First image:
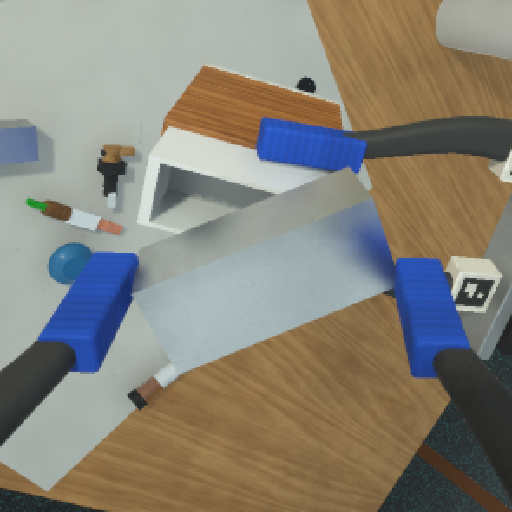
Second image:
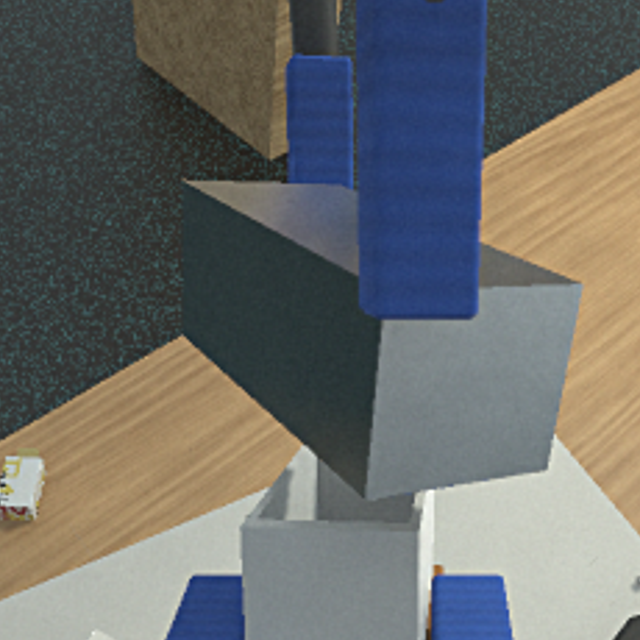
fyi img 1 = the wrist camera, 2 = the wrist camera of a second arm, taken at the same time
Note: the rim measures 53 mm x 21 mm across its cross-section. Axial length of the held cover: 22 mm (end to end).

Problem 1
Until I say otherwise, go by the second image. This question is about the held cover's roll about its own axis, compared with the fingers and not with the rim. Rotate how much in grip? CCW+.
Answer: -20°

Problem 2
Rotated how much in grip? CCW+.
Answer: +20°

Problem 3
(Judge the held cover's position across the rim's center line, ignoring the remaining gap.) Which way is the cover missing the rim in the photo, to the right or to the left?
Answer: It's missing it to the left.

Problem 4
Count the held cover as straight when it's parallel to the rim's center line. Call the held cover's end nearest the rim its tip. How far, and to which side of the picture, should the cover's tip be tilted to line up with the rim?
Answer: 5° to the right

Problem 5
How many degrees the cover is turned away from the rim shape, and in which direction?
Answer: 35° counterclockwise

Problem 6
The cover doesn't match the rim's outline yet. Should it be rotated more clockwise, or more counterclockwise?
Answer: It should be rotated more clockwise.

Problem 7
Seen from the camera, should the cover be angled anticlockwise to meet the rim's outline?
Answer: No

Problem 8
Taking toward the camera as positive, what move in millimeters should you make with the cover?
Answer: -8 mm

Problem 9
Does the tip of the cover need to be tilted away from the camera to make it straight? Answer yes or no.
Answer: no
